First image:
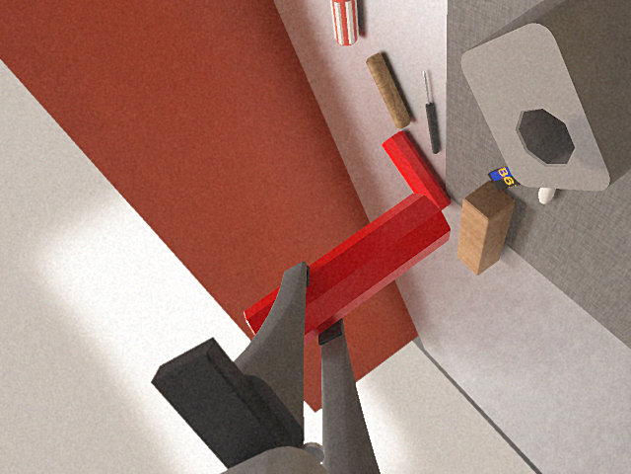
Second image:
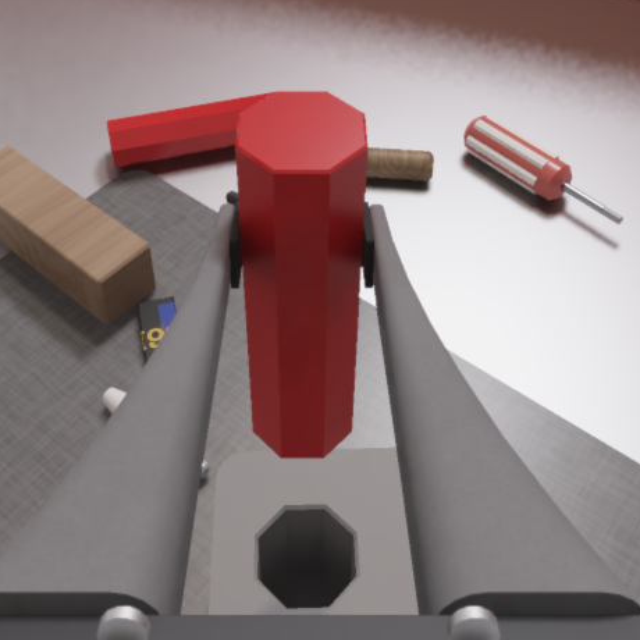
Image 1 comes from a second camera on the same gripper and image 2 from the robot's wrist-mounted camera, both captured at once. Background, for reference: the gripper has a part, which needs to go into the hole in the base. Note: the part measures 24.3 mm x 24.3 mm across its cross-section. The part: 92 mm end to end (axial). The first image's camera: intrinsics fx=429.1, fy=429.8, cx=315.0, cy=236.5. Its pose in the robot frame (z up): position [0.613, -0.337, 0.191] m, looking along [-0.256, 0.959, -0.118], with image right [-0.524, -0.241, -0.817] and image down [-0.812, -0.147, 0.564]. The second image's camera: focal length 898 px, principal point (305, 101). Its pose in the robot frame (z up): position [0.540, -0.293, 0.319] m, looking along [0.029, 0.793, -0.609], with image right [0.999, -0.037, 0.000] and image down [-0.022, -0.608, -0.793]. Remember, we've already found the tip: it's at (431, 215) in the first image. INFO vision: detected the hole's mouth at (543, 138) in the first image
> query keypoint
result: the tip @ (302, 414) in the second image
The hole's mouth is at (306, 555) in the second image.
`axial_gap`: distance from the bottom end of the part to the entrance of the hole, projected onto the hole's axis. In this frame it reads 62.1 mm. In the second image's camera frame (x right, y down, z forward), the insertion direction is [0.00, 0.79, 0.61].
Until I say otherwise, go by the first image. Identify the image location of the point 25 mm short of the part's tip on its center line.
(387, 247)
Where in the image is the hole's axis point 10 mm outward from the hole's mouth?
(526, 150)
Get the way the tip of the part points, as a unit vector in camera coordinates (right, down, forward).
[0.82, -0.56, 0.12]
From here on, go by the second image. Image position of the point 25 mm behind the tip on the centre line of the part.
(302, 352)
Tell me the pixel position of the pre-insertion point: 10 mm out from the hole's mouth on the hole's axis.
(306, 537)
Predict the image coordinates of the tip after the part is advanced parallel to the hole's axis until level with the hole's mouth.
(302, 538)
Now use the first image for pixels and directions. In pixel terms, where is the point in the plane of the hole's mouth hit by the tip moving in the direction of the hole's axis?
(536, 141)
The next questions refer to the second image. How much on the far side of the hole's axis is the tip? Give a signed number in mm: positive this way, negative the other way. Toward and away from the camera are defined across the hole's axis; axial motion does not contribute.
5
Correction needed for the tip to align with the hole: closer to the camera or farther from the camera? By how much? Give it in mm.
5 mm closer
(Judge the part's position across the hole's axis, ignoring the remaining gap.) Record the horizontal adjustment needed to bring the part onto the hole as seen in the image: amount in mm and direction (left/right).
1 mm right
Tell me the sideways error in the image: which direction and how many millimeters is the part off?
Left, 1 mm
